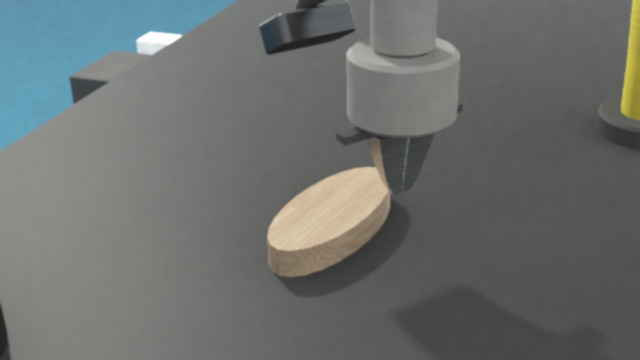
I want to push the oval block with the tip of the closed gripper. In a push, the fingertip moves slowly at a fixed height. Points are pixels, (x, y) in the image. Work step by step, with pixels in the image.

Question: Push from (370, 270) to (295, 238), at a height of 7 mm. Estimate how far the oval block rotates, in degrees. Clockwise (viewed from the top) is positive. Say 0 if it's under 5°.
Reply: Center of mass: (332, 217)
Looking along the push, its line passes 36 mm left of the center of mass.
Pushing on the left turns it clockwise.
Answer: 28
